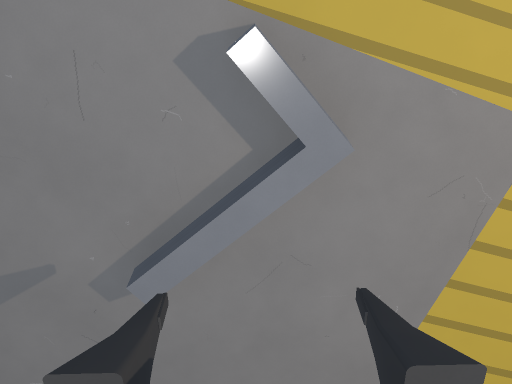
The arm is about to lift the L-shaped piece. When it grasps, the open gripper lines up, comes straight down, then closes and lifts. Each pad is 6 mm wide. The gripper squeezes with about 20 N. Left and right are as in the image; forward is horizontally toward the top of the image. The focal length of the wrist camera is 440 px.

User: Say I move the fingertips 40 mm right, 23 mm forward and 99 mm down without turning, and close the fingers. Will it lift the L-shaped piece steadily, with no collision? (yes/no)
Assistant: yes

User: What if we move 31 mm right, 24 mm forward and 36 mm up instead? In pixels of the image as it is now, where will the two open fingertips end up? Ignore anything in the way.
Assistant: (242, 310) and (492, 303)

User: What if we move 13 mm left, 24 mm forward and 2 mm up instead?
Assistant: (126, 248) and (328, 243)

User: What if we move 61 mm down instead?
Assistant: (188, 223) and (331, 219)

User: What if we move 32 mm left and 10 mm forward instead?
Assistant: (83, 278) and (275, 273)

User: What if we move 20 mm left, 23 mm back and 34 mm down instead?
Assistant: (143, 292) and (295, 288)

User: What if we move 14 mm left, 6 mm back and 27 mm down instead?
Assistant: (149, 271) and (312, 267)

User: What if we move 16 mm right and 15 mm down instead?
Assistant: (211, 275) and (385, 270)

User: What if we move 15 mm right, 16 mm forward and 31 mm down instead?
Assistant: (211, 224) and (379, 220)
